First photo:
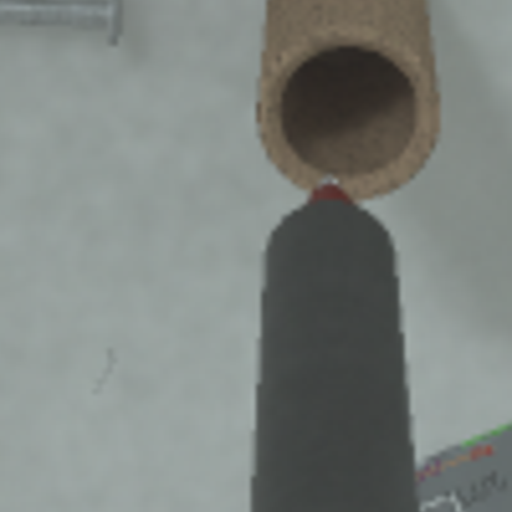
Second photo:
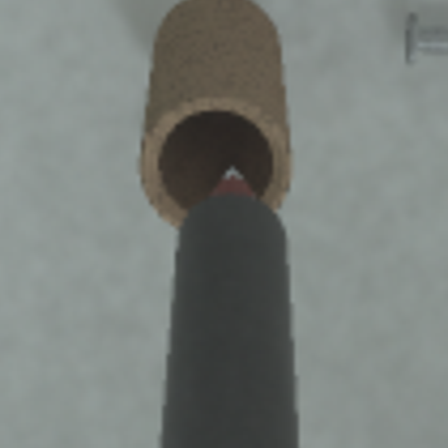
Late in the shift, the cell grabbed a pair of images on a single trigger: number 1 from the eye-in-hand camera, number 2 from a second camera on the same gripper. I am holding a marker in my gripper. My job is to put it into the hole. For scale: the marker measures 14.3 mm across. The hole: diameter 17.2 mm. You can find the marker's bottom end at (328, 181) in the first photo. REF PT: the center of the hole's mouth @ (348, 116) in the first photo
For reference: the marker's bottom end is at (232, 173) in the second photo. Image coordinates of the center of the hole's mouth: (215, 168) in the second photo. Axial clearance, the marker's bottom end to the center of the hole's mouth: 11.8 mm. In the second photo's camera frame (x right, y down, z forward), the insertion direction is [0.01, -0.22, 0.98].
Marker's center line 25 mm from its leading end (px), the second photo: (232, 247)
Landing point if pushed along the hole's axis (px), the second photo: (232, 144)
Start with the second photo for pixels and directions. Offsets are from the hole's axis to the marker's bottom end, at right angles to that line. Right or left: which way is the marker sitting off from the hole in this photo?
right
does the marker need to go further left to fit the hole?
yes
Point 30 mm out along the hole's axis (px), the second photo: (215, 249)
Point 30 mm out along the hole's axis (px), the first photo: (350, 213)
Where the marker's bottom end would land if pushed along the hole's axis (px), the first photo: (328, 144)
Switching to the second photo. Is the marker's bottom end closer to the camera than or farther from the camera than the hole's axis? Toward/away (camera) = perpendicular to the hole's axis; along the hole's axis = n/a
Closer
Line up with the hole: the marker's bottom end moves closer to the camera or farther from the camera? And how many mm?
4 mm farther
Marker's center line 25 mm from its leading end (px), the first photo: (330, 266)
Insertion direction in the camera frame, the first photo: [0.01, -0.21, 0.98]
